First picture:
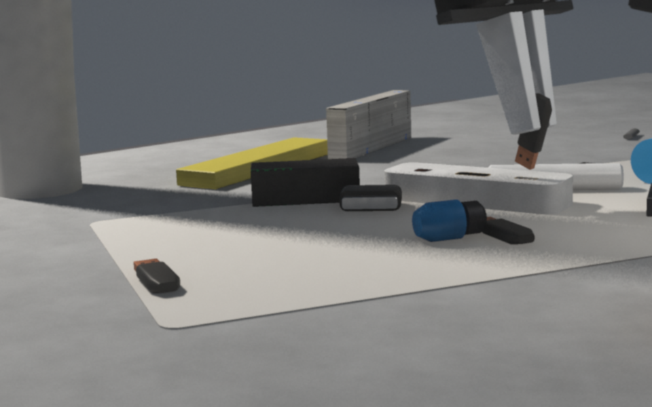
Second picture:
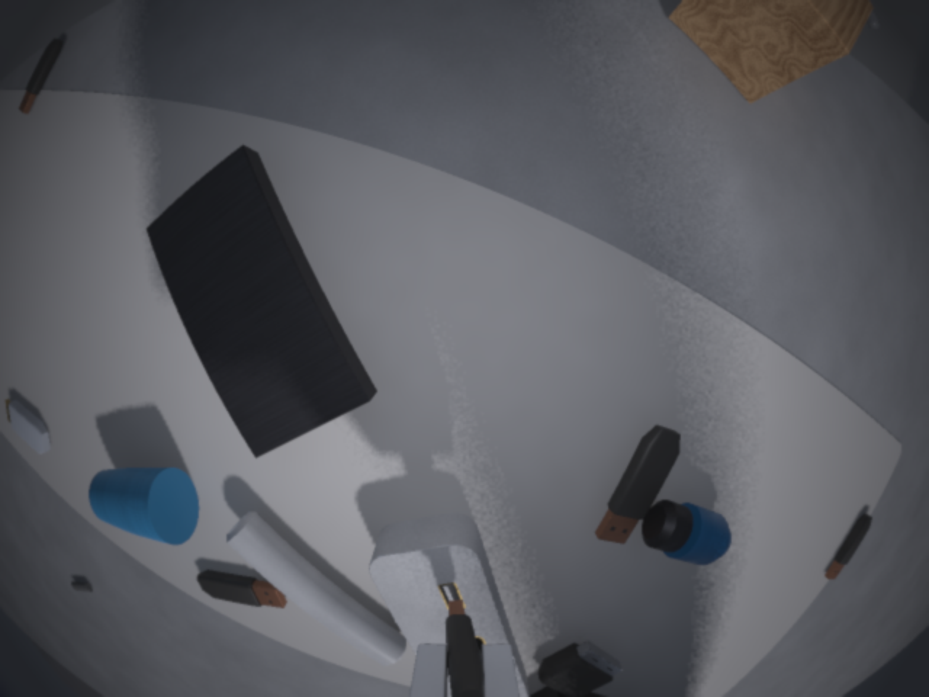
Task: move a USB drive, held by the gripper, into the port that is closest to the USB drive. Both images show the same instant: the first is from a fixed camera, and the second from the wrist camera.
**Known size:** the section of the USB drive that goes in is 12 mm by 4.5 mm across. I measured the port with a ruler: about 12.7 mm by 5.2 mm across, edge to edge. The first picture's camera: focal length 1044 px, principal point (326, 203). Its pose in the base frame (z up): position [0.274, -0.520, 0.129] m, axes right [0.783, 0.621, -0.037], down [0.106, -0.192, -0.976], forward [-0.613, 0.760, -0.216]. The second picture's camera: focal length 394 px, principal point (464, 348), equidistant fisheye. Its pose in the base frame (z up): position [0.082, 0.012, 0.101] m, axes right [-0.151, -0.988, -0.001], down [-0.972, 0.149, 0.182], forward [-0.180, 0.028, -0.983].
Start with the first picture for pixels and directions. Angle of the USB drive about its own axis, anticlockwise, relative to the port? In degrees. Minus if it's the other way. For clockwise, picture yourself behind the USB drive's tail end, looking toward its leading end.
-15

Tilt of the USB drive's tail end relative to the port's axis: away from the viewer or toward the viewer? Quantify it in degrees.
Toward, 17 deg

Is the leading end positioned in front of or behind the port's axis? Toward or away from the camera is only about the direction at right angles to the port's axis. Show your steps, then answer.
The first picture: leading end at (524, 165), port at (526, 178)
The second picture: leading end at (455, 615), port at (451, 597)
Let g be the gap along the axis, d the offset away from the first picture's camera, and s the offset to the right in the first picture
s ≈ -1.2 mm
In the first picture it looks 7.9 mm out along the axis: 0.98 g + 0.2 d = 7.9
In the second picture it looks 1.4 mm across the axis (right is positive): -0.78 d - 0.63 s = 1.4
Solving: g = 8.2 mm, d = -0.8 mm
=> In front

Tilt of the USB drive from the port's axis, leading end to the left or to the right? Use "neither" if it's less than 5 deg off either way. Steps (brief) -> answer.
Leading end at (524, 165)
30 mm back along its center line: (536, 120)
If it were straight, that would be at (524, 115)
The difference has a component of 11.6 px to the right
At about 1.74 px/mm, that's 11.6 / 1.74 = 6.7 mm
Its tail end leans asin(6.7 / 30) = 13° that way, so its leading end points to the left
=> Left
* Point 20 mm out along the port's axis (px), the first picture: (526, 145)
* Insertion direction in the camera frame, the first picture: [0.04, 0.98, 0.22]
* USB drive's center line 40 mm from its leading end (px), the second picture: (468, 691)
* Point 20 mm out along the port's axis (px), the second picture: (450, 642)
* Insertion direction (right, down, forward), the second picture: [0.00, -0.18, 0.98]
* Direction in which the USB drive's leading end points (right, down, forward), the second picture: [-0.09, 0.17, 0.98]
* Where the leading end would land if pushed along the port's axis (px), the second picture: (456, 598)
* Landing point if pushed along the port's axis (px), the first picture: (524, 178)

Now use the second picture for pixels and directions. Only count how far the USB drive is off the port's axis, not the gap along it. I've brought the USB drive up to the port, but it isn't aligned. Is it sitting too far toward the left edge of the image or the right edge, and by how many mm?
The right edge, 1.4 mm

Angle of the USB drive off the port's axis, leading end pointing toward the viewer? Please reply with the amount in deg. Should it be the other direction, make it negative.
-20
